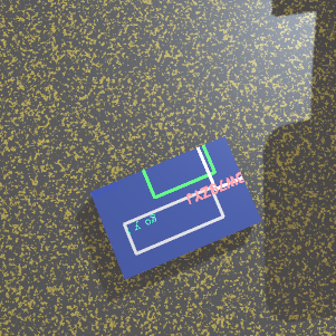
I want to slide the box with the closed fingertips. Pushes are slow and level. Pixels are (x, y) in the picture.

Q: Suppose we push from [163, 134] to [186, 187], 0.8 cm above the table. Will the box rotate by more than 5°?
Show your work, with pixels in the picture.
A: In the picture, it goes mostly down.
The center of mass is at [175, 207].
The push's line passes right of the center of mass.
Pushing down, right of the center of mass, turns it clockwise.
Answer: Yes.
